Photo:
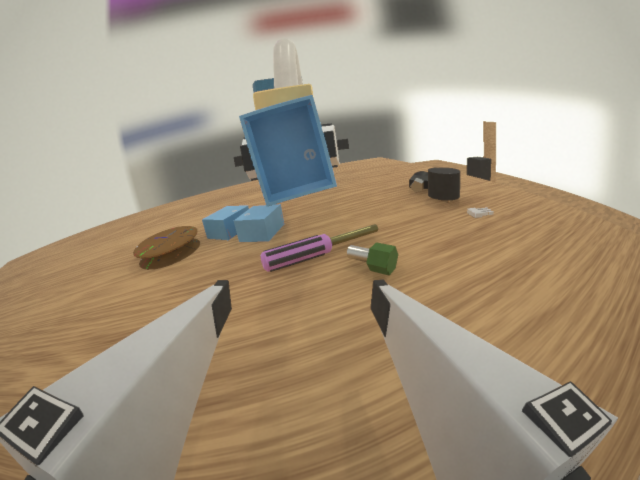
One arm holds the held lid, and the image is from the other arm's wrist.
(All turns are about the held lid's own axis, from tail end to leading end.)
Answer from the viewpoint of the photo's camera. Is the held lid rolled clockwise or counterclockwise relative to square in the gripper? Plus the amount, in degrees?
7 degrees counterclockwise

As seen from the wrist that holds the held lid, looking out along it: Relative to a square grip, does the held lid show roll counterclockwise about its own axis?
No

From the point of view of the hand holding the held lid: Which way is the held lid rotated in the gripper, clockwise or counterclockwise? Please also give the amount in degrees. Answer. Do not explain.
7 degrees clockwise
